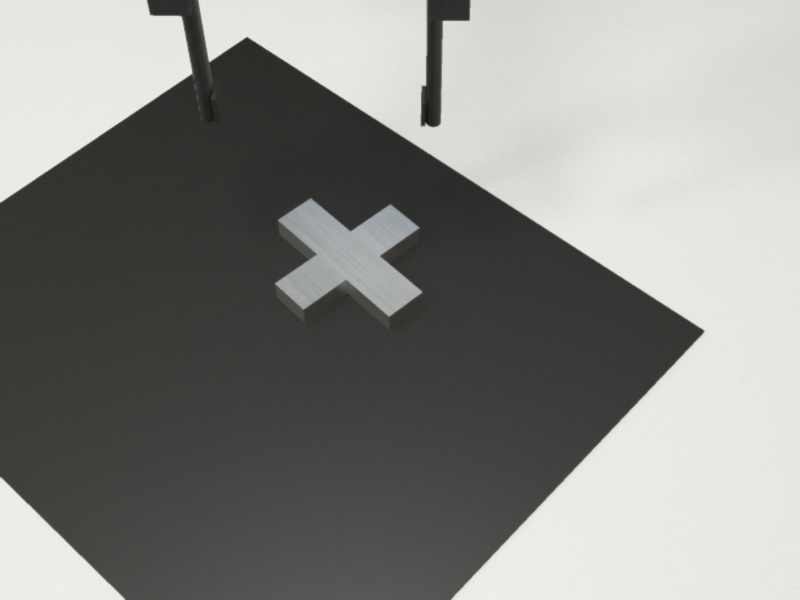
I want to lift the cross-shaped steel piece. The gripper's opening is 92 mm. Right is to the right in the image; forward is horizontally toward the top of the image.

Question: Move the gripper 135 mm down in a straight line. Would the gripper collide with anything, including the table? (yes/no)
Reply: yes
